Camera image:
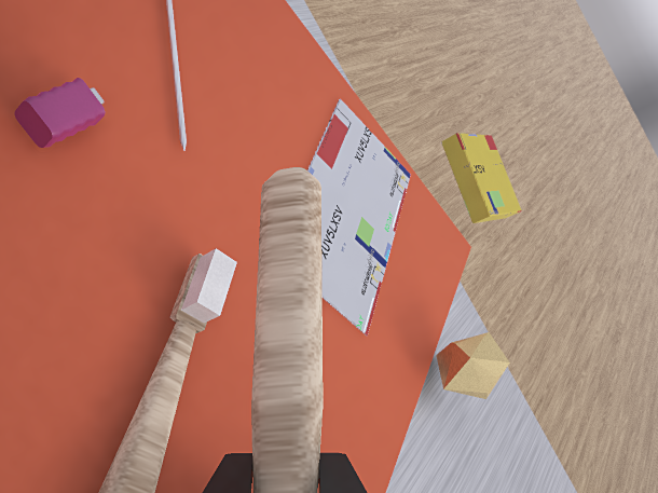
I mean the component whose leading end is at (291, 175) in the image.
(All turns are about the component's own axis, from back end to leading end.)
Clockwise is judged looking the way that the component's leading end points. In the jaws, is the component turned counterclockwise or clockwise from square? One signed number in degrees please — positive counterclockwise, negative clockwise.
19
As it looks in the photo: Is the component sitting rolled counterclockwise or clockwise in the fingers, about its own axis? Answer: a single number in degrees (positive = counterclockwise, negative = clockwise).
19
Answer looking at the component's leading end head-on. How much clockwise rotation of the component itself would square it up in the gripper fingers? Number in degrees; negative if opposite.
-19
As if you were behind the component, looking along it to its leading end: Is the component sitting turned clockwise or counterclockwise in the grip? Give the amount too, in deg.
19° counterclockwise
